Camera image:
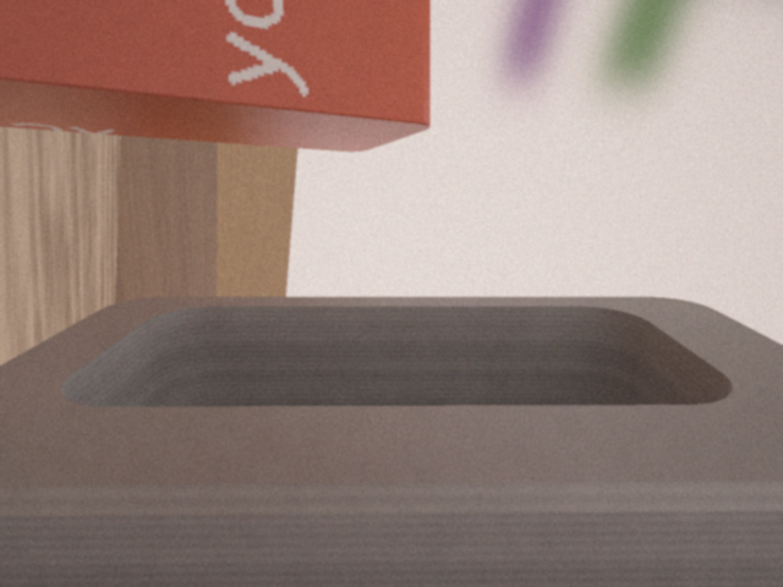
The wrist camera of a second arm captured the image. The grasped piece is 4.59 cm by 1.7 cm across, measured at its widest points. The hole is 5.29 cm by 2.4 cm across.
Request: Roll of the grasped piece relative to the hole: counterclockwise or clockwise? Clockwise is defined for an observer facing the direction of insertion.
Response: counterclockwise
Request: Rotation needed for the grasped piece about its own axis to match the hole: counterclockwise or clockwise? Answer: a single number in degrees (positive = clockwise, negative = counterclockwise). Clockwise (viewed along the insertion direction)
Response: 27
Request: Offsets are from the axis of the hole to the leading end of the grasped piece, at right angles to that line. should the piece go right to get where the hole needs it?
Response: yes
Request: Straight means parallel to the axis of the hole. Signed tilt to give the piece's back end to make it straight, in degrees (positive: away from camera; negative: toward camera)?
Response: -9°
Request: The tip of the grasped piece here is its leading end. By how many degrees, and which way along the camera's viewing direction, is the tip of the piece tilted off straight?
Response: 9° toward the camera
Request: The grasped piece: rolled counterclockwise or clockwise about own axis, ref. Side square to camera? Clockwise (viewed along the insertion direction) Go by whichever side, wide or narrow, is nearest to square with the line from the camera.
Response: counterclockwise
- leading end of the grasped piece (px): (135, 119)
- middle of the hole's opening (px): (399, 344)
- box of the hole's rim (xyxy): [25, 306, 767, 407]
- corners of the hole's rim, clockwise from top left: (25, 407), (167, 306), (627, 306), (767, 404)
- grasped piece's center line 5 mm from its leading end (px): (131, 53)
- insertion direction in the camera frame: [-0.01, 0.97, 0.26]
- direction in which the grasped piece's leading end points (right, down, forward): [0.01, 1.00, 0.10]
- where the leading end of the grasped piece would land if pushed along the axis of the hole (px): (163, 354)
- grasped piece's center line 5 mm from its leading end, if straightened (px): (126, 50)
